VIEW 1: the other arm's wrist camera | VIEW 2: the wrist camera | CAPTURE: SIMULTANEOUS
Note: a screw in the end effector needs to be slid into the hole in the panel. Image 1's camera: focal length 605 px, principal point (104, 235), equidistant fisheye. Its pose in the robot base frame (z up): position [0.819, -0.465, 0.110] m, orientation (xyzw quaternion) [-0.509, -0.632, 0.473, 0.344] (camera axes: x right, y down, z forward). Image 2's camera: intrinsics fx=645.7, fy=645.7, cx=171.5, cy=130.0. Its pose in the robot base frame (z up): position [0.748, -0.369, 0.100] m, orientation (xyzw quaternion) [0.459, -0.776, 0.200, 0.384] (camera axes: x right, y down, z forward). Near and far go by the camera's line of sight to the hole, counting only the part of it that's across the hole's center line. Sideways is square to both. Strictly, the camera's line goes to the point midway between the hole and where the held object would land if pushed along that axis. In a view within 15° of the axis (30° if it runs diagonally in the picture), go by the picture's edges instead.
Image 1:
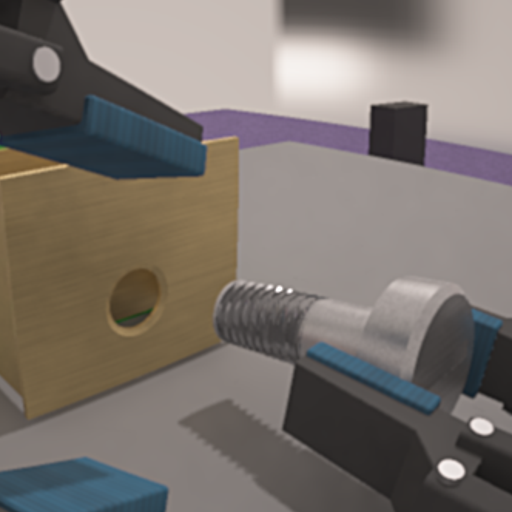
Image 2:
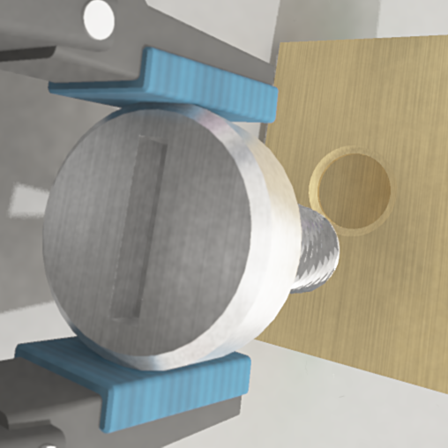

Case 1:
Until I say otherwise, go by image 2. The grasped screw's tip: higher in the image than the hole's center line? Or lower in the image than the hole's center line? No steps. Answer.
lower

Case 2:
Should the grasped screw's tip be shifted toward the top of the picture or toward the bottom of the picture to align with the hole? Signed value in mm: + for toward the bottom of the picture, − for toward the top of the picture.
-17.1

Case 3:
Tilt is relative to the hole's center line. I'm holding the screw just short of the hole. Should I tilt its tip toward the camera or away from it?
Toward the camera.

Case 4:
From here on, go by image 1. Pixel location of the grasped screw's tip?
(234, 311)

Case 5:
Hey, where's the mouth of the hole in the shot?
(138, 300)

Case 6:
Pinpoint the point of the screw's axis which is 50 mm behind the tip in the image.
(375, 349)

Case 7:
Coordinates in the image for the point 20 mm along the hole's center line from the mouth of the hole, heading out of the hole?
(179, 322)

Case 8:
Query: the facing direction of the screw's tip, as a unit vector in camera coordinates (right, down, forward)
[-0.55, -0.10, 0.83]

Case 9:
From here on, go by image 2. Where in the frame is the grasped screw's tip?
(298, 248)

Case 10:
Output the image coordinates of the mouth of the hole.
(351, 190)

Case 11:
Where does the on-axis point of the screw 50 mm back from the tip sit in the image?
(201, 236)

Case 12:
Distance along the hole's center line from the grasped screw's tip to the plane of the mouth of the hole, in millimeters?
25.2 mm

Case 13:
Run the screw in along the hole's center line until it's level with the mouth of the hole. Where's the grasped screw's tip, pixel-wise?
(342, 255)

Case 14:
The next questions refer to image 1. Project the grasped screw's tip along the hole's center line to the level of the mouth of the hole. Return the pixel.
(180, 286)

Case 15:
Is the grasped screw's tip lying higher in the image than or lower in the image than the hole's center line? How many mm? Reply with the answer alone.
higher, 10.1 mm
